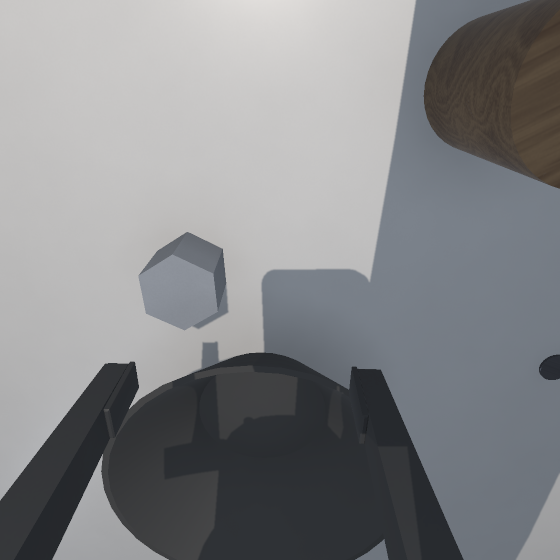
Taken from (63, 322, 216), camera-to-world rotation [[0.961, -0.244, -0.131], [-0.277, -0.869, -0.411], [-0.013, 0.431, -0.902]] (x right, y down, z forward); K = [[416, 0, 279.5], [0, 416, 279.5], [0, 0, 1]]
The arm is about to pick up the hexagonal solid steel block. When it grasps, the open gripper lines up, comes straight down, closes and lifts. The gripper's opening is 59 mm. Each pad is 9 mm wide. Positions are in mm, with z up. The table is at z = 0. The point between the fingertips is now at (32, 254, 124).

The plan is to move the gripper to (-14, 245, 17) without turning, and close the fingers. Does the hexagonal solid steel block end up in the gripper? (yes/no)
yes
